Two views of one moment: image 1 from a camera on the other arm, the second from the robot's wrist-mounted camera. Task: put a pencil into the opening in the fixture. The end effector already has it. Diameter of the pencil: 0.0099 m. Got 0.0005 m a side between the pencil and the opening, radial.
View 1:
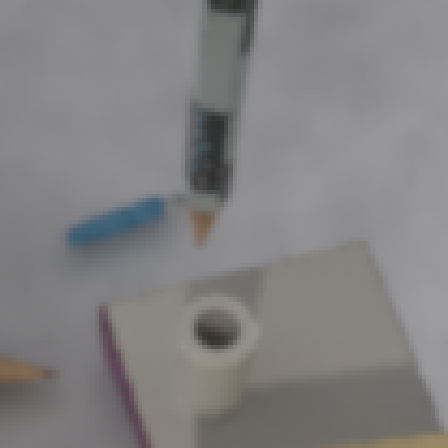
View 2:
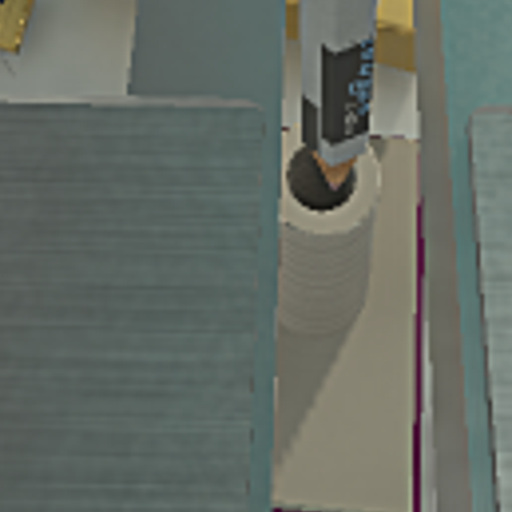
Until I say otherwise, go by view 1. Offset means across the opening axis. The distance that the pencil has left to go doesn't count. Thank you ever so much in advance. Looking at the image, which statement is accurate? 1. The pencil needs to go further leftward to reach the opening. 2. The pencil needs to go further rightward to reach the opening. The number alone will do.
2

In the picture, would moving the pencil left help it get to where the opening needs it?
No

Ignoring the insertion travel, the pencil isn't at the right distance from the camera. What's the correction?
Bring it closer to the camera.

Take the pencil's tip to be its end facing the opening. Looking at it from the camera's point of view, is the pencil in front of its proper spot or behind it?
behind

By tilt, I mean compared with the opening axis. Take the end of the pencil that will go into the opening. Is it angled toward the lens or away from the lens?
Toward the lens
